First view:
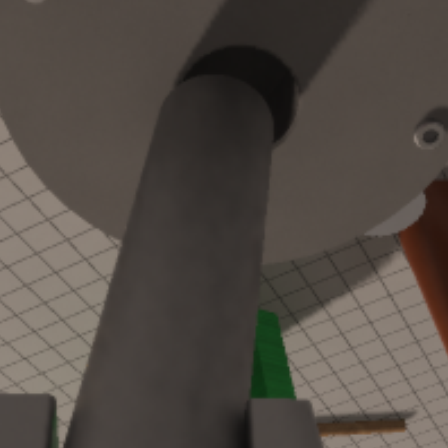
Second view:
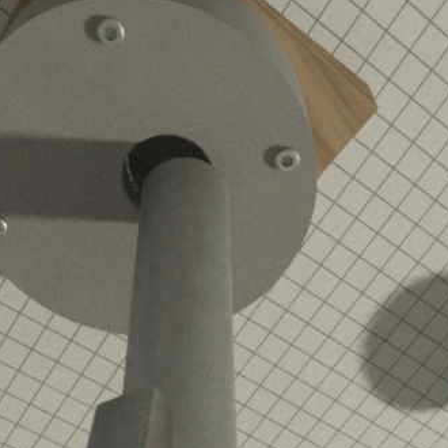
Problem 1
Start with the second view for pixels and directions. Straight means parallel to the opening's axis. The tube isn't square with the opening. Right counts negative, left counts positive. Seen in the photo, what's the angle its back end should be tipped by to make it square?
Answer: 2°

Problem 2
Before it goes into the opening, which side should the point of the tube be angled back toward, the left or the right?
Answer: It should be angled back toward the right.

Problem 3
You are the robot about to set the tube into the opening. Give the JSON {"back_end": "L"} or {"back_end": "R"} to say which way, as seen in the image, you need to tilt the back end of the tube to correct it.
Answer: {"back_end": "L"}

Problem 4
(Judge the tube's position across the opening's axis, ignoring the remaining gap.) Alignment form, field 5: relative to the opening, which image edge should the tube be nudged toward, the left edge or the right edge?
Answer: Left edge

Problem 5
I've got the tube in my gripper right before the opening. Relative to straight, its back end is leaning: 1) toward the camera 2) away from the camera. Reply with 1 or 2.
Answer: 2

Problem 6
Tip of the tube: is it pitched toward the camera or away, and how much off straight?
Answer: Toward, 7°

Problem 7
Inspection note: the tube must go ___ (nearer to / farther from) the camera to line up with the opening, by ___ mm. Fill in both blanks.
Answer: Nearer to, 2 mm

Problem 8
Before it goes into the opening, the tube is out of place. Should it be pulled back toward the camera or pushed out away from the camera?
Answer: Pulled back

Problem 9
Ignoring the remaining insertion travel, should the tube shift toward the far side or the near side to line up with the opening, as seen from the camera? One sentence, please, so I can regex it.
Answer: It should shift toward the near side.
